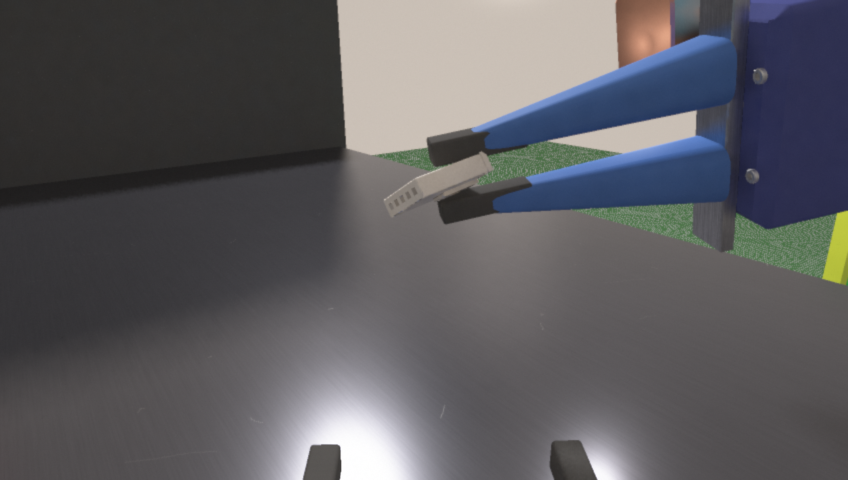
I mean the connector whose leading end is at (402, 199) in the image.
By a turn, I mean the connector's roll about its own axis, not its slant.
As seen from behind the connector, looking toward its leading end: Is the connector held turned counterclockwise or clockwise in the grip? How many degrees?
clockwise, 29°
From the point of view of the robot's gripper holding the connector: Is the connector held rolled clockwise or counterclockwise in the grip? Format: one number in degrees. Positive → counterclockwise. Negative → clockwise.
-29
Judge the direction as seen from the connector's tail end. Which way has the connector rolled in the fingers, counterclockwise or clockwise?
clockwise
